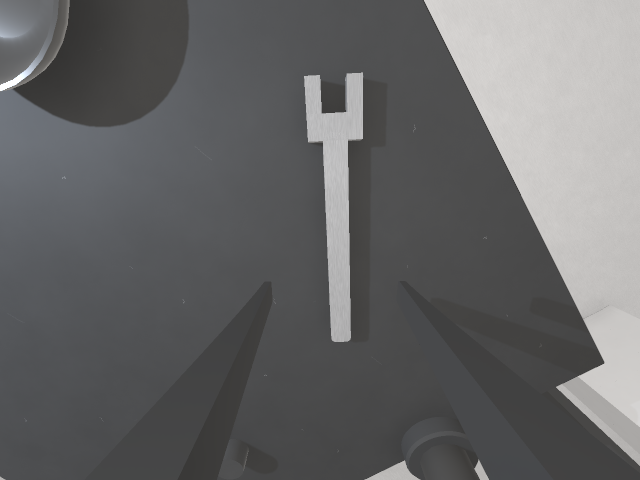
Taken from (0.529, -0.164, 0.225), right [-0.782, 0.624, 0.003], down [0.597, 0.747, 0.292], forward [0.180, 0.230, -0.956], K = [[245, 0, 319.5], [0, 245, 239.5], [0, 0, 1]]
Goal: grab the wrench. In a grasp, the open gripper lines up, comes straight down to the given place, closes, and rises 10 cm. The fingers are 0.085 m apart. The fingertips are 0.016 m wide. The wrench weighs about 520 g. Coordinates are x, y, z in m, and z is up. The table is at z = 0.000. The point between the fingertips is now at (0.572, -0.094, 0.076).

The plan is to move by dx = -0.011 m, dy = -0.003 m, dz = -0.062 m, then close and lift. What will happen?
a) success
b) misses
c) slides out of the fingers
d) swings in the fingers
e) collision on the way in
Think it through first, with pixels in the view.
Open fingertips: (291, 248) and (384, 248)
Their height above the table: 0.014 m
Way in: clear.
Between the pads: nothing. They close 0.002 m short of it.
Answer: b

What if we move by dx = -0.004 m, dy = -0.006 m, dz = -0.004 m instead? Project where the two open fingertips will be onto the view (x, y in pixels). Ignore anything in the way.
(271, 278) and (395, 278)

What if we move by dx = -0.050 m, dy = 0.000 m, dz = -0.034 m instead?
(328, 233) and (437, 233)

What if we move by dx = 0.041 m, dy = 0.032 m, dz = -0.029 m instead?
(267, 328) and (367, 327)

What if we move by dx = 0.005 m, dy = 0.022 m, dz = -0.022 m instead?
(291, 299) and (399, 299)
